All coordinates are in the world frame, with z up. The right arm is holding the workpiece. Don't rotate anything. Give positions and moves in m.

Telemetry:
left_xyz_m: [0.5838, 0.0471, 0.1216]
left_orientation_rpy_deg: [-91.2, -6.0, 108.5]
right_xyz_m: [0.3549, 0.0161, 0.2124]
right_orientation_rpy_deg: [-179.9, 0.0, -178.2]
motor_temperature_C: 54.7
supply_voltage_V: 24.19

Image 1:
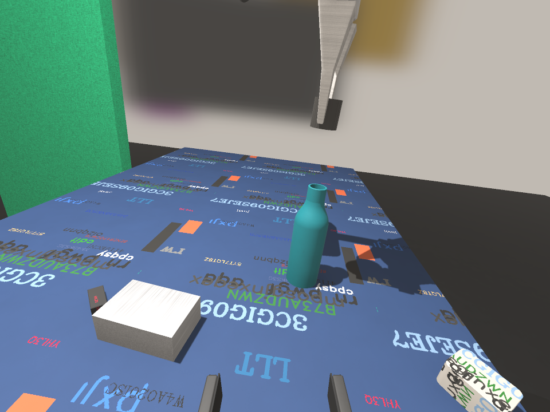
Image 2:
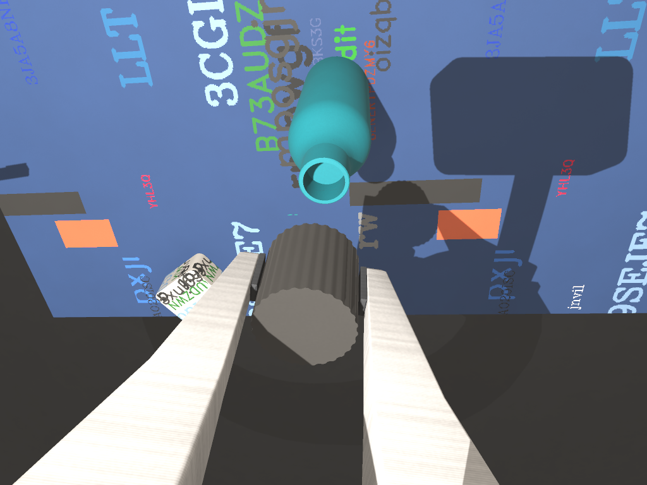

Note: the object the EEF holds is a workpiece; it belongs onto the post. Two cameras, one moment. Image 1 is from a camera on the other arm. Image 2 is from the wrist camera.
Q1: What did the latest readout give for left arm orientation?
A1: [-91.2, -6.0, 108.5]
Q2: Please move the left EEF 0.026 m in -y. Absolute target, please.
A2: [0.5838, 0.0211, 0.1216]
